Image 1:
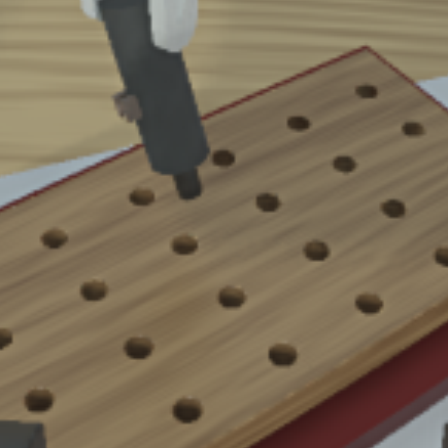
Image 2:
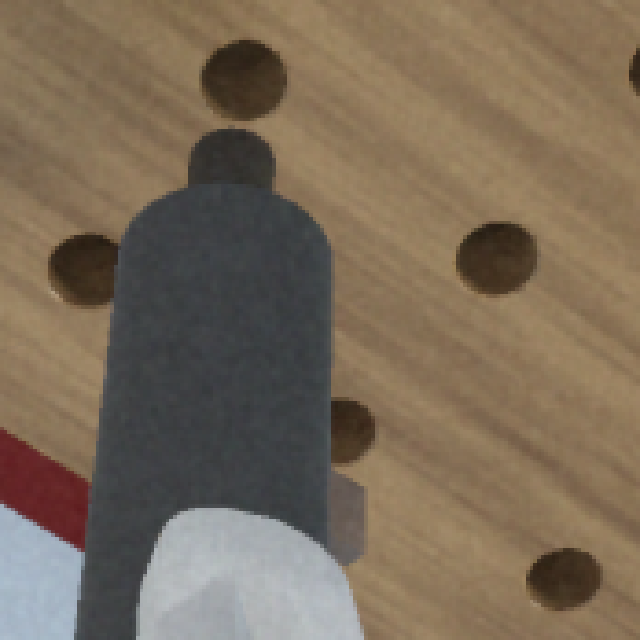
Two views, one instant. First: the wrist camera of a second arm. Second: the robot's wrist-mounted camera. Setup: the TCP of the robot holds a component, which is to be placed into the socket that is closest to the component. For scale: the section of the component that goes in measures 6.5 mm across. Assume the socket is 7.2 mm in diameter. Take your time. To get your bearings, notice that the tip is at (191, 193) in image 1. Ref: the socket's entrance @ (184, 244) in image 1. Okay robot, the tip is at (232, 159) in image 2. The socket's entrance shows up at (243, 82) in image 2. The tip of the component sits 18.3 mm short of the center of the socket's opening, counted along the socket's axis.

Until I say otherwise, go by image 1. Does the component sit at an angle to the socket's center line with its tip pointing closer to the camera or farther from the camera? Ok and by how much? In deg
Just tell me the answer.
Closer, 11 degrees
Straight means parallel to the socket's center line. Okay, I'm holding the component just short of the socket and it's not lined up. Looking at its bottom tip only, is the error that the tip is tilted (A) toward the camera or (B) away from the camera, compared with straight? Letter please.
A
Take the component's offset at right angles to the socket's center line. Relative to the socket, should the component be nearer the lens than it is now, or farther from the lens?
Nearer
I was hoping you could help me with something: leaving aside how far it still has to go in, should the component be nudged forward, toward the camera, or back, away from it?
forward
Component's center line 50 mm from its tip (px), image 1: (137, 20)
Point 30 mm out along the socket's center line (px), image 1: (182, 164)
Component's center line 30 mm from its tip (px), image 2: (212, 458)
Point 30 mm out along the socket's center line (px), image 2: (270, 245)
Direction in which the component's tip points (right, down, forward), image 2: [0.09, -0.73, 0.67]
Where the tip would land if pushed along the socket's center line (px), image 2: (219, 67)
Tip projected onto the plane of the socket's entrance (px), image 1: (191, 240)
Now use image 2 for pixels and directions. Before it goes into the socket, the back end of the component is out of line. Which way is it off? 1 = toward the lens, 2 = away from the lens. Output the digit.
2
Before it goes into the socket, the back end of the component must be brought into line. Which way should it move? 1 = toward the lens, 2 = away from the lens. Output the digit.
1
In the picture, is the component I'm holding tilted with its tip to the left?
No
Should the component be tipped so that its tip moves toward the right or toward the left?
Its tip should move toward the left.
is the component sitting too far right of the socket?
no
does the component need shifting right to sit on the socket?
yes
